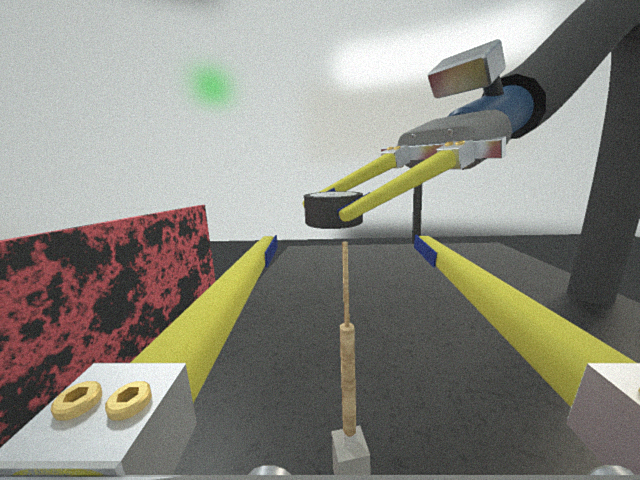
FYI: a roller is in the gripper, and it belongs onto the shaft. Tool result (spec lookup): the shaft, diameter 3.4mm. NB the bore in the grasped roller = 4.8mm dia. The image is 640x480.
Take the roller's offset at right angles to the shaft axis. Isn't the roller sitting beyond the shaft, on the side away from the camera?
Yes
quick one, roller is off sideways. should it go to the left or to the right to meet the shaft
to the right
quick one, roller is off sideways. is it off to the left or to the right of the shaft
to the left
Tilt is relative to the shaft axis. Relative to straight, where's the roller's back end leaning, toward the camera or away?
It's leaning toward the camera.
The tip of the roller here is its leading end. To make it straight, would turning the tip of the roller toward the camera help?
Yes
